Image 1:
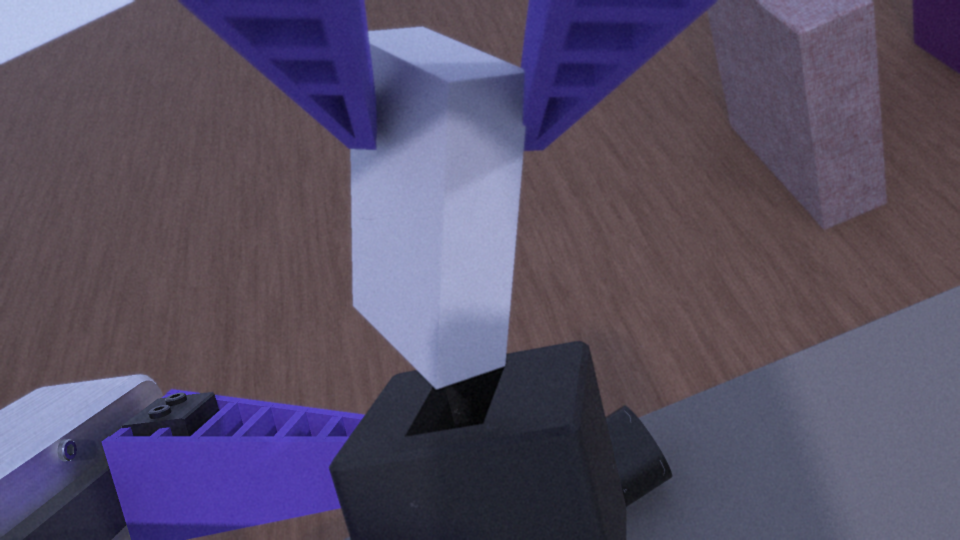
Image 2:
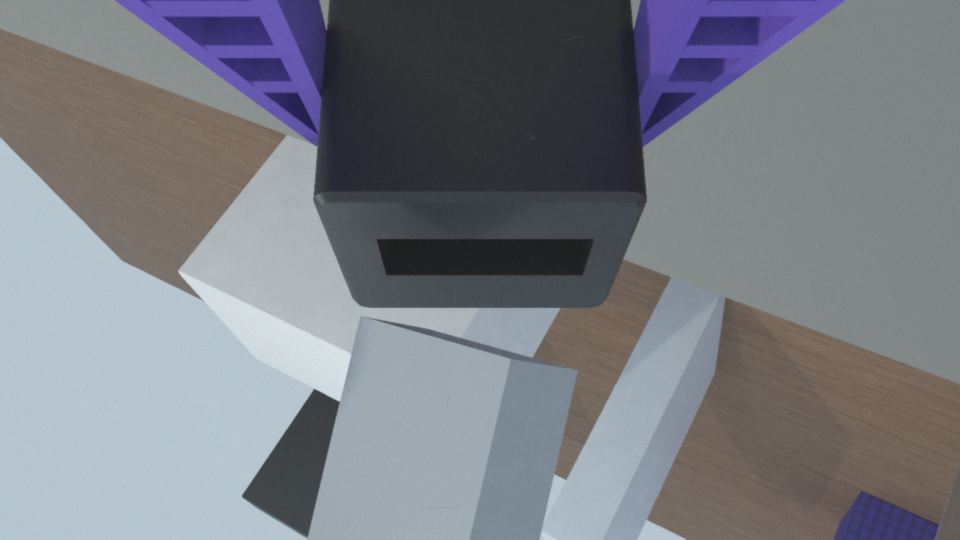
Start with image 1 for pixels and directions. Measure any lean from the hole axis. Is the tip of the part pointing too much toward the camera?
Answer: No

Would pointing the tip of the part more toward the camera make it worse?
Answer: No

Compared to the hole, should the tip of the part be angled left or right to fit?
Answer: Right.

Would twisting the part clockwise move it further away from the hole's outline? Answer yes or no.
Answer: No

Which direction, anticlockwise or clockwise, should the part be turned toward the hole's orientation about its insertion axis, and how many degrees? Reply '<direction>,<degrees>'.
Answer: clockwise,42

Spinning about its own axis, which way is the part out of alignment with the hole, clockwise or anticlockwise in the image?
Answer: It's out anticlockwise.

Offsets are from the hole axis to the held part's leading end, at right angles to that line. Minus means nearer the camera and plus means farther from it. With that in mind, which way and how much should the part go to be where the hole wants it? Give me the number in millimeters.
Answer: +2 mm

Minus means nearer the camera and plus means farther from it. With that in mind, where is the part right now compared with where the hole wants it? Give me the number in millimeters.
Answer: -2 mm

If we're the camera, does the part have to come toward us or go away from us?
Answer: away from us

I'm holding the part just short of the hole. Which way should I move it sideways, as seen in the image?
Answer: Right.

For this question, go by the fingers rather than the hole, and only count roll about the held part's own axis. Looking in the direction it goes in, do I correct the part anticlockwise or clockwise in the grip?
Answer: clockwise

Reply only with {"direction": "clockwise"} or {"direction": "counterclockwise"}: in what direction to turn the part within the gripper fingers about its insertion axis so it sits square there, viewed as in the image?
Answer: {"direction": "clockwise"}

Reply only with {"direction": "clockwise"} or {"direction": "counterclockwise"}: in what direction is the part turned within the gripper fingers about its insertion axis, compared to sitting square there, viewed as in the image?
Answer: {"direction": "counterclockwise"}
